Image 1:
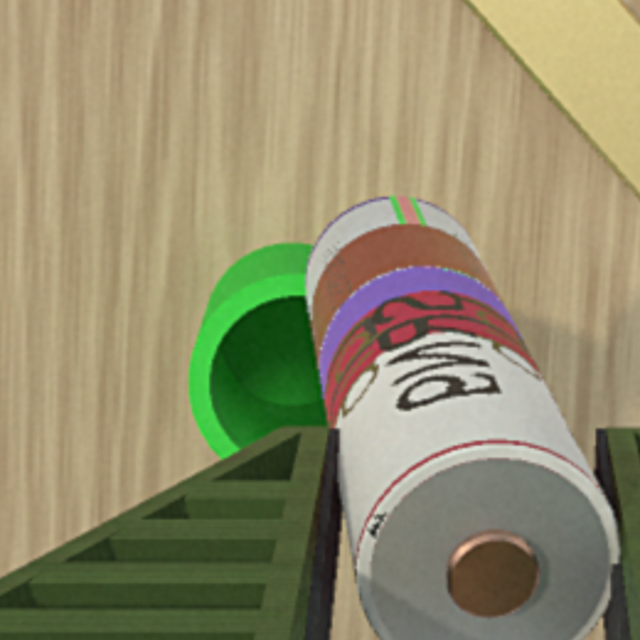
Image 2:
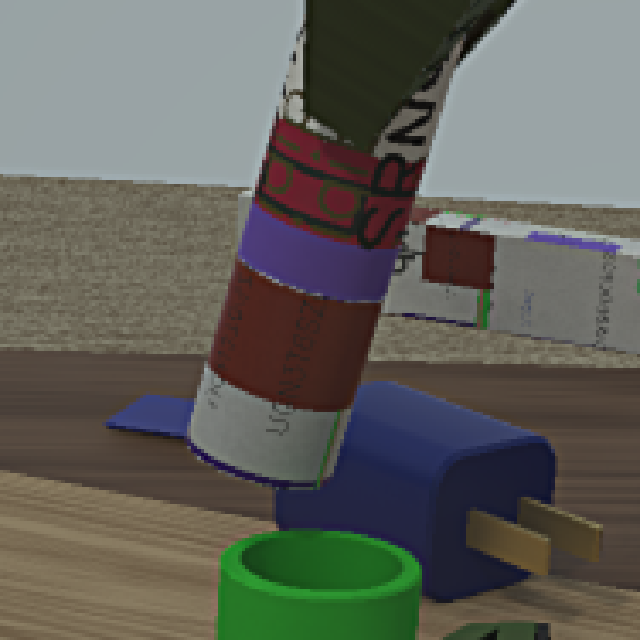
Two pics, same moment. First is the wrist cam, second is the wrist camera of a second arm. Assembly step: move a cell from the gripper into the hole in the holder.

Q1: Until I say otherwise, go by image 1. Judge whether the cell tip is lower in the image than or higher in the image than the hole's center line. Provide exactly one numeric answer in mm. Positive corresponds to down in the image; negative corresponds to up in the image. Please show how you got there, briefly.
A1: Tip at [393, 280], hole at [298, 383]
Gap along the axis ≈ 8.0 mm
Pushed straight in, it lands at [387, 272]
Its miss has a component of 109.3 px up in the image
Scale that way ≈ 9.08 px/mm
Offset = 109.3 / 9.08 = 12.0 mm
Answer: -12.0
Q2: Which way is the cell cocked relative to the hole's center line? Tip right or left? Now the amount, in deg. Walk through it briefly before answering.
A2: Tip at [393, 280]
50 mm back along its center line: [460, 478]
If it were straight, that would be at [443, 344]
The difference has a component of 17.7 px right
At about 13.16 px/mm, that's 17.7 / 13.16 = 1.3 mm
Its rear end leans asin(1.3 / 50) = 1° that way, so its tip points left
Answer: left, 1°
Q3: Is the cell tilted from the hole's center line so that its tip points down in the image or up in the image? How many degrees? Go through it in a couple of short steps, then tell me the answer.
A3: Tip at [393, 280]
50 mm back along its center line: [460, 478]
If it were straight, that would be at [443, 344]
The difference has a component of 136.6 px down in the image
At about 13.04 px/mm, that's 136.6 / 13.04 = 10.5 mm
Its rear end leans asin(10.5 / 50) = 12° that way, so its tip points up in the image
Answer: up, 12°
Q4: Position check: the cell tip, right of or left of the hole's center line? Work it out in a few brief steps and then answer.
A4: Tip at [393, 280], hole at [298, 383]
Gap along the axis ≈ 8.0 mm
Pushed straight in, it lands at [387, 272]
Its miss has a component of 90.1 px right
Scale that way ≈ 9.17 px/mm
Offset = 90.1 / 9.17 = 9.8 mm
Answer: right
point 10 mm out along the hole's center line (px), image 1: [300, 398]
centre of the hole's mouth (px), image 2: [322, 562]
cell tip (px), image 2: [258, 460]
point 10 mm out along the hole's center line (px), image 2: [327, 482]
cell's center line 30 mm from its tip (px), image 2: [324, 232]
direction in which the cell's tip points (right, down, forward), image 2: [-0.32, 0.89, 0.32]
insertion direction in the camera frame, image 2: [-0.11, 0.94, 0.32]
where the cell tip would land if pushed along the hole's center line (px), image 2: [254, 522]
